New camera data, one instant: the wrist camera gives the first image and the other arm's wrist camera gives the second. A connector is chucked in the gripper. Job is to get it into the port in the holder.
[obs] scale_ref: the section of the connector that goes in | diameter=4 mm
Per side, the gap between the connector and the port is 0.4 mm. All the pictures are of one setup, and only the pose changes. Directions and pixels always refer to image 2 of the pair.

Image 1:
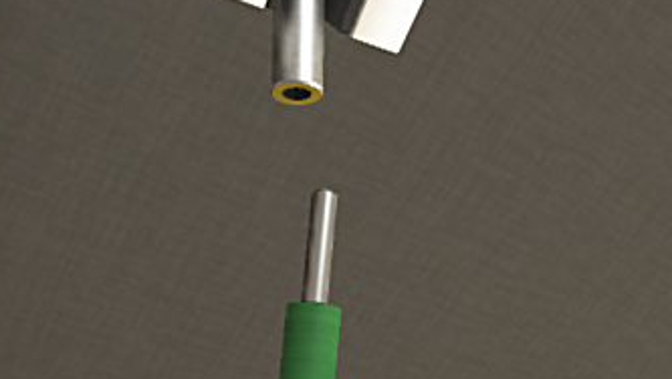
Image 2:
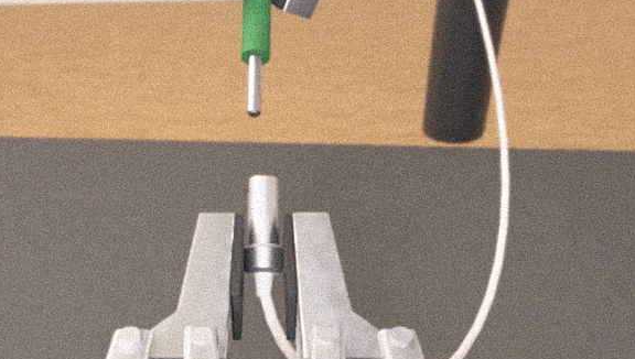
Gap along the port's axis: 17 mm

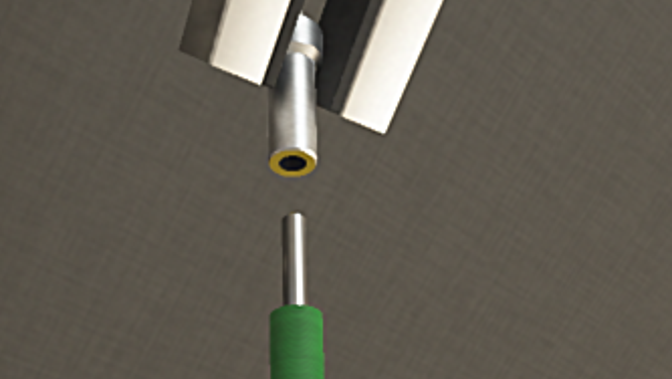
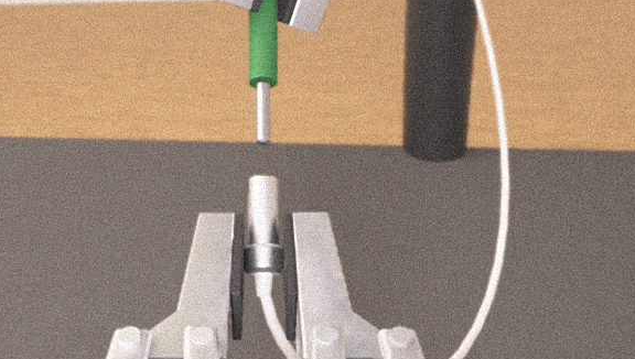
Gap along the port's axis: 10 mm

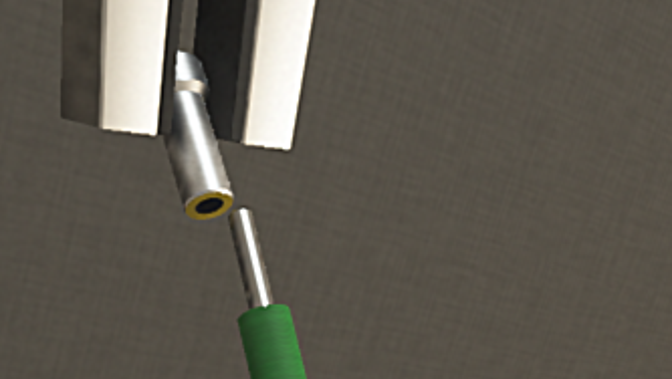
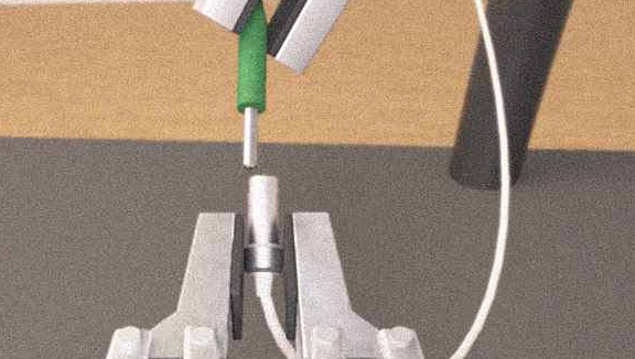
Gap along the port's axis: 2 mm

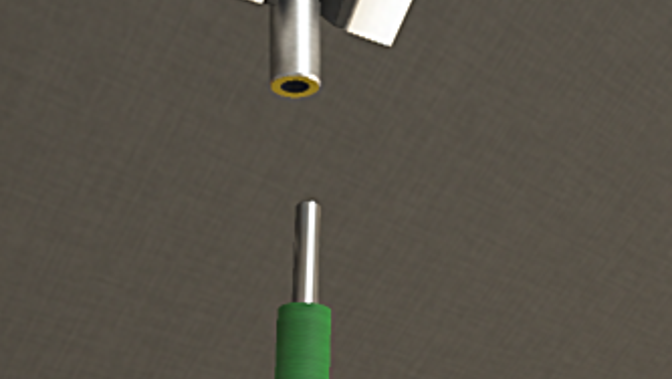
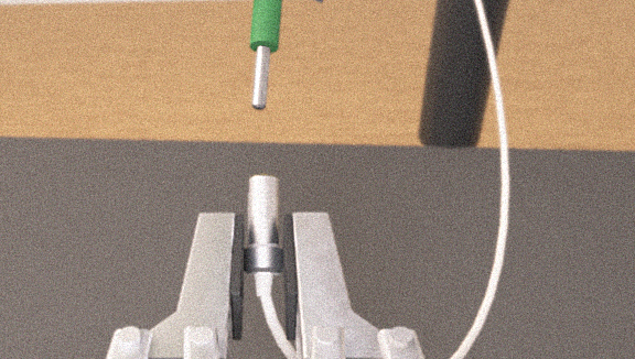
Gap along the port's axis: 20 mm

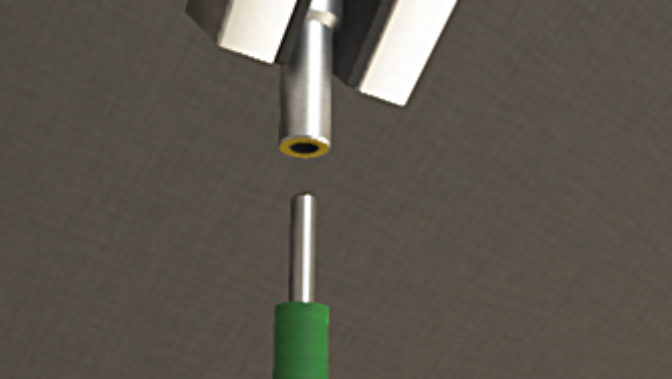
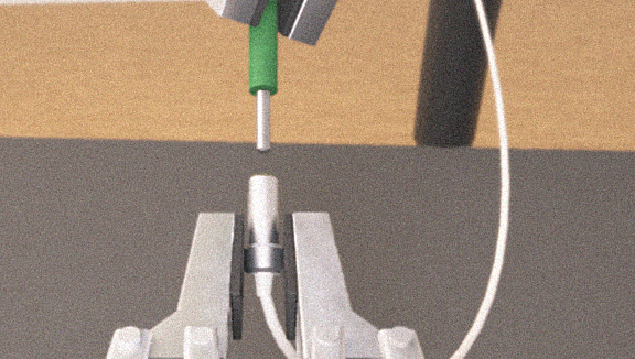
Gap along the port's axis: 8 mm

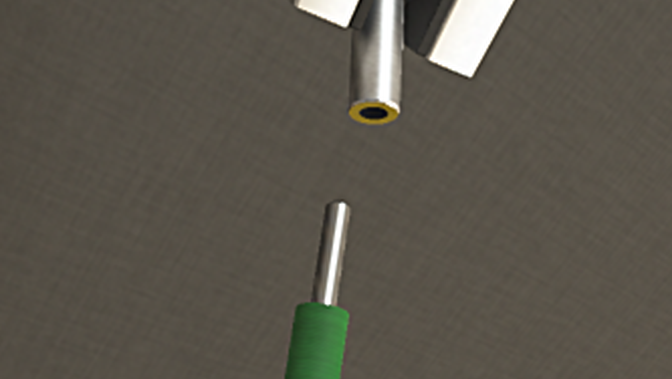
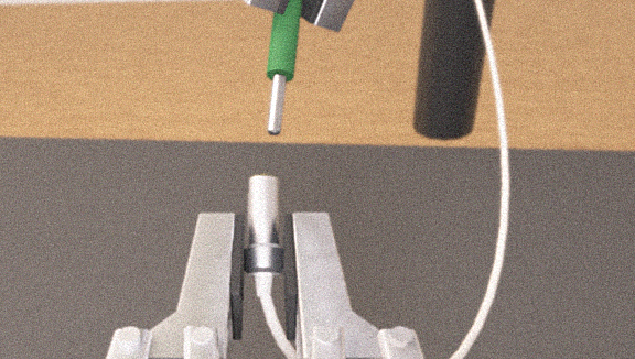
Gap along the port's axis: 15 mm
